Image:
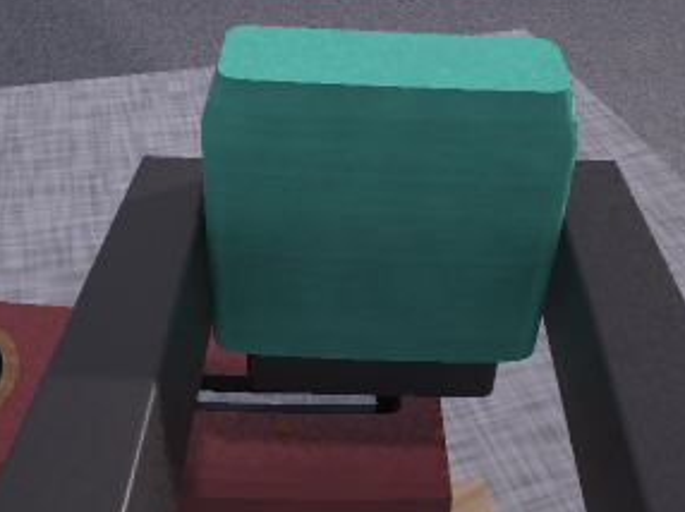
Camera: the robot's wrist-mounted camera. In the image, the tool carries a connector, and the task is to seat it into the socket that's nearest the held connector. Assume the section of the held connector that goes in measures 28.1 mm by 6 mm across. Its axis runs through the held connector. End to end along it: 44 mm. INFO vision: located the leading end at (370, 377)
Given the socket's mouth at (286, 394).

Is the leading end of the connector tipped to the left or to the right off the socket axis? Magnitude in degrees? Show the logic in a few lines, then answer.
Leading end at (370, 377)
30 mm back along its center line: (385, 177)
If it were straight, that would be at (377, 165)
The difference has a component of 7.2 px to the right
At about 10.18 px/mm, that's 7.2 / 10.18 = 0.7 mm
Its upper end leans asin(0.7 / 30) = 1° that way, so its leading end points to the left
=> left, 1°

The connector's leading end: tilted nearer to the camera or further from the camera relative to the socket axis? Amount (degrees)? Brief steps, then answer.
If it were straight, the connector would be seen about 44° from end-on
It's seen about 41° from end-on
Its upper end leans 44 - 41 = 3° nearer to the camera, so its leading end points further from the camera
=> further, 3°

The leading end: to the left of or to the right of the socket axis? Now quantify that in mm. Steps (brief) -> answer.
Leading end at (370, 377), socket at (286, 394)
Gap along the axis ≈ 8.8 mm
Pushed straight in, it lands at (368, 426)
Its miss has a component of 82.3 px to the right
Scale that way ≈ 8.14 px/mm
Offset = 82.3 / 8.14 = 10.1 mm
=> right, 10.1 mm

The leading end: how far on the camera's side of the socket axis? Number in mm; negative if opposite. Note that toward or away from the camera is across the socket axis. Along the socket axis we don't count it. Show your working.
Leading end at (370, 377), socket at (286, 394)
Gap along the axis ≈ 8.8 mm
Pushed straight in, it lands at (368, 426)
Its miss has a component of 31.2 px nearer to the camera
Scale that way ≈ 5.8 px/mm
Offset = 31.2 / 5.8 = 5.4 mm
=> 5.4

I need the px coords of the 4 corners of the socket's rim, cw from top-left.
(176, 373), (399, 376), (402, 413), (170, 409)

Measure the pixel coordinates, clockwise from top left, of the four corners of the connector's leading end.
(251, 352), (489, 360), (493, 398), (246, 390)

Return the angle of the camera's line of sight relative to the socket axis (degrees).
43°

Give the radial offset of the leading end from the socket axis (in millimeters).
11.5 mm

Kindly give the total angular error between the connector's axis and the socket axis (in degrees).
4°
